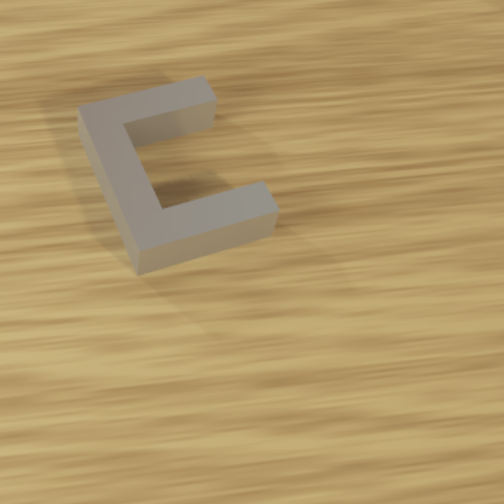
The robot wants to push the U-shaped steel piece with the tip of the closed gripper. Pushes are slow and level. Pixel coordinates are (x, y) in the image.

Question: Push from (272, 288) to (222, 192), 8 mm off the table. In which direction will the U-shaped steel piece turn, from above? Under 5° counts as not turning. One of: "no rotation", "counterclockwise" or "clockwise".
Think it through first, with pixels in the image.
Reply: In the image, it goes mostly up.
The center of mass is at (158, 173). Projected to the push's height, it's at (158, 178).
The push's line passes right of the center of mass.
Pushing up, right of the center of mass, turns it counterclockwise.
Answer: counterclockwise
